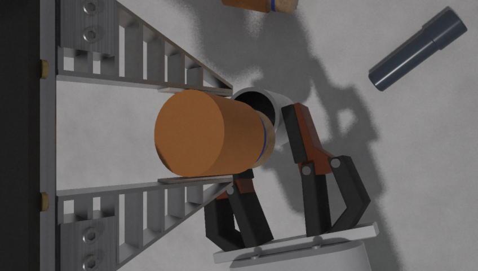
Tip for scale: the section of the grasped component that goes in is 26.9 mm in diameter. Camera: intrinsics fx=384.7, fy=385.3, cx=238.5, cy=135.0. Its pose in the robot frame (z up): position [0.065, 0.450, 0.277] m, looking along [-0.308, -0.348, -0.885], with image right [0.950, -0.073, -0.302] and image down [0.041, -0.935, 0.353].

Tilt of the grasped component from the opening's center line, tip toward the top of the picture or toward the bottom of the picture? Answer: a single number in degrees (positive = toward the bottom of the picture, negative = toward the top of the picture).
3
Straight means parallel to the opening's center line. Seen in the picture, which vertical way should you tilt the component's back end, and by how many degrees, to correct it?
Down, 3°
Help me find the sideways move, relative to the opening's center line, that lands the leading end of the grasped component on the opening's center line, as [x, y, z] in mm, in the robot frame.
[-13.0, 9.6, -5.3]
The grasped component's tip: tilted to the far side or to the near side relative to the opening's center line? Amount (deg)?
near side, 5 degrees
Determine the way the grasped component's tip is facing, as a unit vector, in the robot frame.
[0.21, -0.39, -0.90]
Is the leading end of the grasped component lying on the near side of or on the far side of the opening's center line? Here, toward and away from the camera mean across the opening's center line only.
near side
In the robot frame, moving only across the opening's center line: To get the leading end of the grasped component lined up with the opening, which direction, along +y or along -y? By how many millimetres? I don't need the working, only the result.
+y, 10 mm
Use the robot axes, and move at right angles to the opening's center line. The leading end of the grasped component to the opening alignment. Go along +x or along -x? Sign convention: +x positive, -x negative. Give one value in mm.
-13
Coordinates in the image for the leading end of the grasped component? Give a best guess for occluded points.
(249, 139)
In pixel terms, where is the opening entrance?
(250, 117)
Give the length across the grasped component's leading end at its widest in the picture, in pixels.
56 px
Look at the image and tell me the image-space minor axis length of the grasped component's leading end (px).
49 px
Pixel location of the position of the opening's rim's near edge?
(275, 118)
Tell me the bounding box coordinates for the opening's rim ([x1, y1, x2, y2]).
[227, 91, 275, 143]
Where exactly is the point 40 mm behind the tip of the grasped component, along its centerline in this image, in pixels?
(198, 133)
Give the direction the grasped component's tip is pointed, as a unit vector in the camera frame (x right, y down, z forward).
[0.50, 0.05, 0.87]
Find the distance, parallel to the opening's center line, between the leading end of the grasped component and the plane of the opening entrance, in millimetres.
30 mm
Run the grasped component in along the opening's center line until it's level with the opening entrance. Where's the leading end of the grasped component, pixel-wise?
(272, 138)
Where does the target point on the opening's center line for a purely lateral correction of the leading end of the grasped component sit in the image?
(225, 114)
